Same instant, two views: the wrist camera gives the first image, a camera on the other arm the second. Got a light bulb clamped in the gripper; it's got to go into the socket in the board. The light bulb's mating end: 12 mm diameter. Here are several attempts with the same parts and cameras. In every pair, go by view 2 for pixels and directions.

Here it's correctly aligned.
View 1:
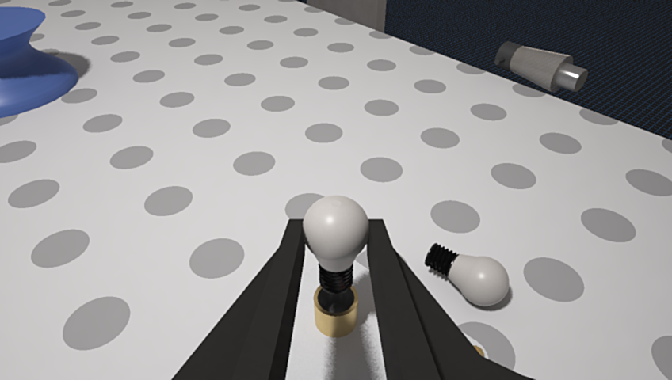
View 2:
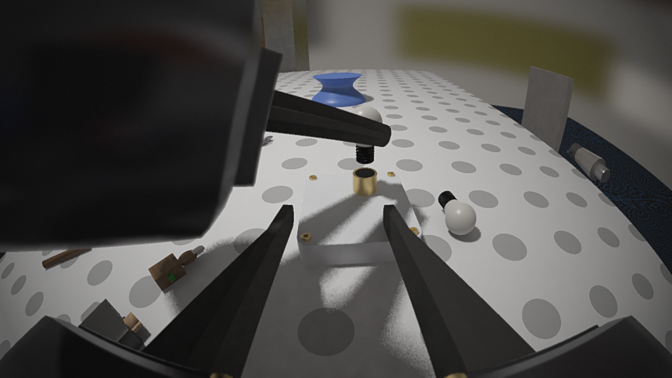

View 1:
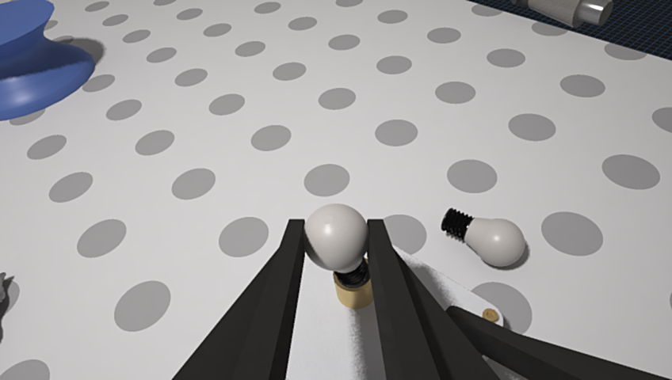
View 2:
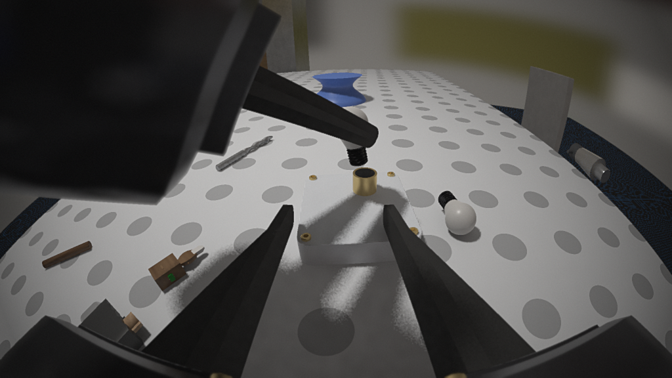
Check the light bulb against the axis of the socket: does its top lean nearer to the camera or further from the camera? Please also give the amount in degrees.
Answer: nearer, 1 deg
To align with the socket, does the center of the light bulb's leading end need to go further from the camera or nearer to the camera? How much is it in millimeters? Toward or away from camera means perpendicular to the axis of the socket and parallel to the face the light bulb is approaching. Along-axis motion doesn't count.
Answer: further, 4.4 mm
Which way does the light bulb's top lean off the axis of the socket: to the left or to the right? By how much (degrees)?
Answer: left, 11 deg
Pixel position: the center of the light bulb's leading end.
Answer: (359, 162)

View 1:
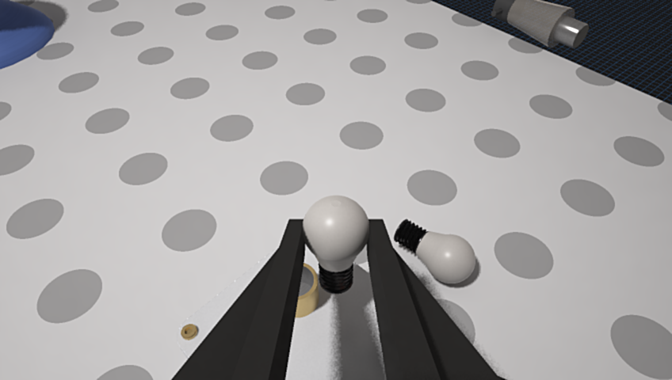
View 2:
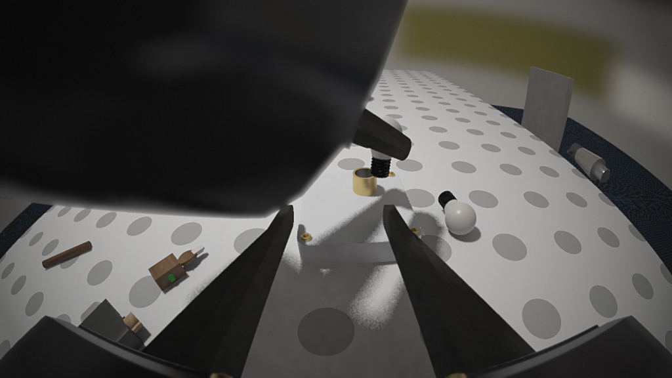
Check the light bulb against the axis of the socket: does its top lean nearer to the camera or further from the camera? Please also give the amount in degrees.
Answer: further, 6 deg
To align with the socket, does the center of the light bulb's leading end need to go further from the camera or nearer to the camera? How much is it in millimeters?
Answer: further, 12.2 mm
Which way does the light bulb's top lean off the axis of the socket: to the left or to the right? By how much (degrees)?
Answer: right, 5 deg
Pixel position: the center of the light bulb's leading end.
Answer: (379, 174)

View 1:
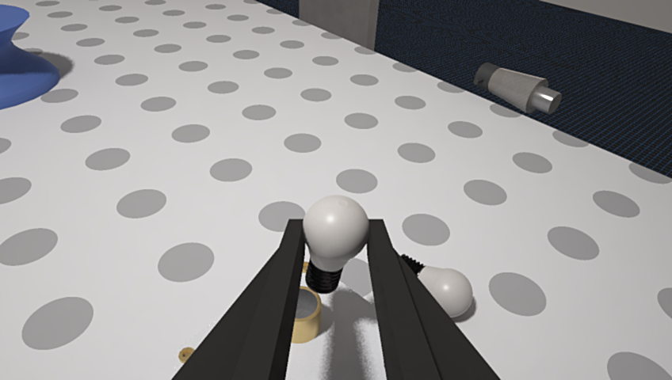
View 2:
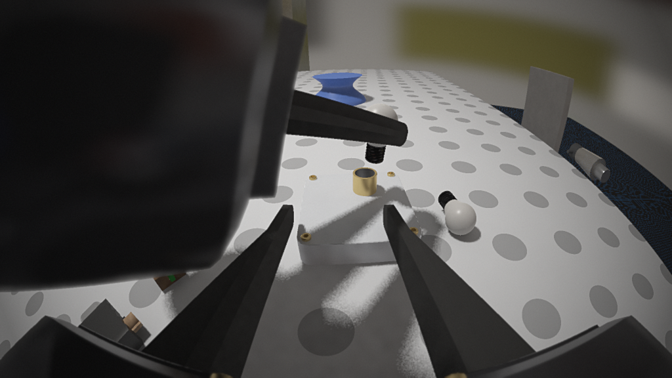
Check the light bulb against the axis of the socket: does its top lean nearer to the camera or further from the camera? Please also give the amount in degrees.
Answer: nearer, 6 deg
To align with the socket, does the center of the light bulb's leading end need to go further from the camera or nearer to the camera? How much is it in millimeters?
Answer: further, 5.1 mm
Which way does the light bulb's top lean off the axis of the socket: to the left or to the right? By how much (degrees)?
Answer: right, 6 deg
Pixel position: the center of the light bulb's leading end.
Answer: (374, 159)
